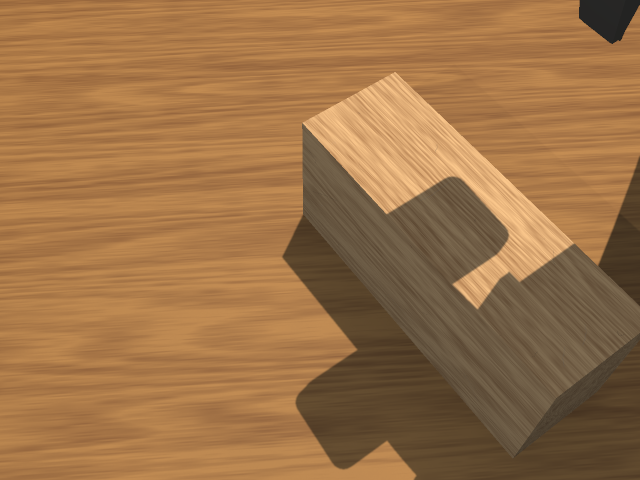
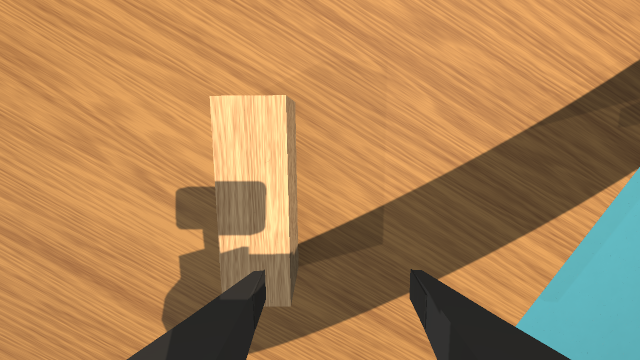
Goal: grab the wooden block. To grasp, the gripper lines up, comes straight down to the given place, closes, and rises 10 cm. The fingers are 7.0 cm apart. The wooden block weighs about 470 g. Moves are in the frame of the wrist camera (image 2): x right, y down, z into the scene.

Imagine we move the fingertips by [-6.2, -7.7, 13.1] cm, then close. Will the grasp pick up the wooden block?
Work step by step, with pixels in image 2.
Open fingertips: [220, 150] and [299, 149]
Their height above the table: 4.3 cm
Way in: clear.
The fingers overlap it by 3.6 cm from their tips.
Width at the pads: 5.6 cm
Once gripped, the pads press on it head-on.
Weight: about 470 g
Center of mass: [261, 196], 4.2 cm horizontally from the middle of where it's gripped
The pads can hold that.
Answer: Yes
